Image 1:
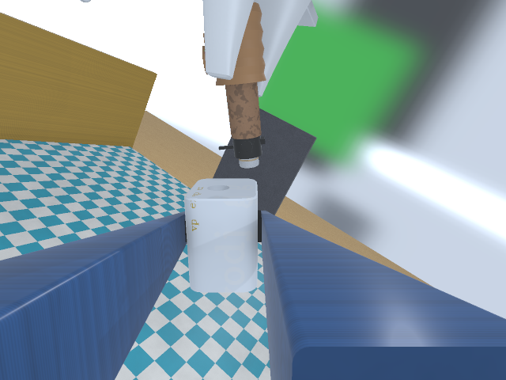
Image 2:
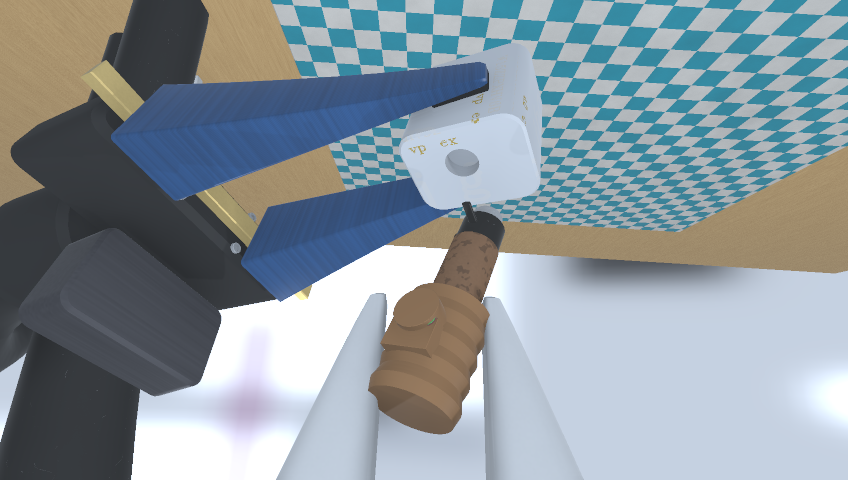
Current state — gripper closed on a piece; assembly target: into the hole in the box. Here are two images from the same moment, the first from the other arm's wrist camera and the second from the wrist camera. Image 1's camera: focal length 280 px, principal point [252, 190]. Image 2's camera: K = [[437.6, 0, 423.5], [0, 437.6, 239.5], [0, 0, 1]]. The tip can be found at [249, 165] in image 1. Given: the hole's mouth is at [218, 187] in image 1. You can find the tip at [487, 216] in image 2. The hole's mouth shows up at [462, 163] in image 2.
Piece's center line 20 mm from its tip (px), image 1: [245, 124]
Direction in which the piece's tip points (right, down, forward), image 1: [0.09, 0.91, 0.40]
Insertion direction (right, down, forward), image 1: [0.00, 0.97, 0.26]
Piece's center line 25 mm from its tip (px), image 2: [464, 273]
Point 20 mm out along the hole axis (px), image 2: [452, 206]
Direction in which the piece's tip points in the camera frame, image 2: [0.36, -0.69, 0.63]
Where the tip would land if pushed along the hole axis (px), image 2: [490, 194]
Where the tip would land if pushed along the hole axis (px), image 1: [249, 185]

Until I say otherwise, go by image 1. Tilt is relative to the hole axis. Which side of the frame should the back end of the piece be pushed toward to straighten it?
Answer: Right

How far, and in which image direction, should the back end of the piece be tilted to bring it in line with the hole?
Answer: 6° to the right

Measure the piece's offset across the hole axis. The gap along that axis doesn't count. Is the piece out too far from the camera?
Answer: Yes

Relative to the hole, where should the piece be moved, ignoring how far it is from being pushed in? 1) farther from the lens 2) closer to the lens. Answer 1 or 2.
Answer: 2

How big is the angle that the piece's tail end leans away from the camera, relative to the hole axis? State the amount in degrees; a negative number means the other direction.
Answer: -8

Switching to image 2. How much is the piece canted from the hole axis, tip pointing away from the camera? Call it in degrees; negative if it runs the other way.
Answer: 1

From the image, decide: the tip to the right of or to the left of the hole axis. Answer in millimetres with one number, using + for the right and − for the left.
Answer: 11

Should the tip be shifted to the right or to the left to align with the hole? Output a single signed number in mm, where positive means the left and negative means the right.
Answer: 11
